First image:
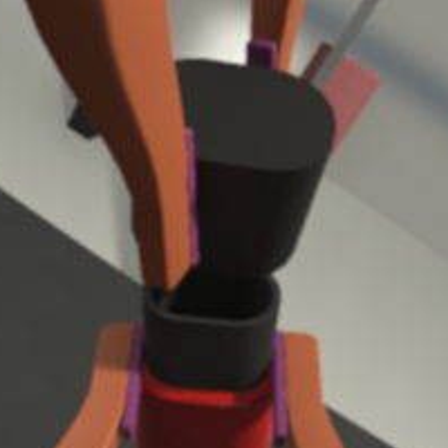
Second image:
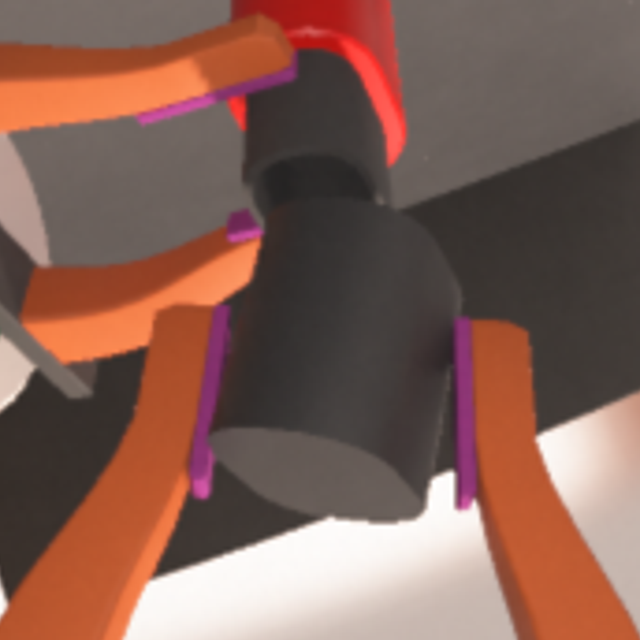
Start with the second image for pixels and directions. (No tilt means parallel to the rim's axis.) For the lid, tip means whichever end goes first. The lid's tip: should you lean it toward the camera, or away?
away
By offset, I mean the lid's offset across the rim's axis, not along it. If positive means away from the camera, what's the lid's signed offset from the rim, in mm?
-2 mm
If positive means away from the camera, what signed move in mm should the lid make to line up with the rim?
+2 mm
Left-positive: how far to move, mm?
6 mm
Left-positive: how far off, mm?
-6 mm
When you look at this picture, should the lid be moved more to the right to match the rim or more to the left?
left
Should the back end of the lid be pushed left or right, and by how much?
Right, 14°
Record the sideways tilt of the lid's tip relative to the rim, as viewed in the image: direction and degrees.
Right, 14°
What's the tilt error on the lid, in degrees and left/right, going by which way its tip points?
14° right
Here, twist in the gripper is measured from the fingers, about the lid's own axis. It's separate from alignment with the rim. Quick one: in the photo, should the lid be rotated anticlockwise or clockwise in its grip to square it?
It should be rotated clockwise in its grip.
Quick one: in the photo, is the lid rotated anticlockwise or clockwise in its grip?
It's rotated anticlockwise in its grip.
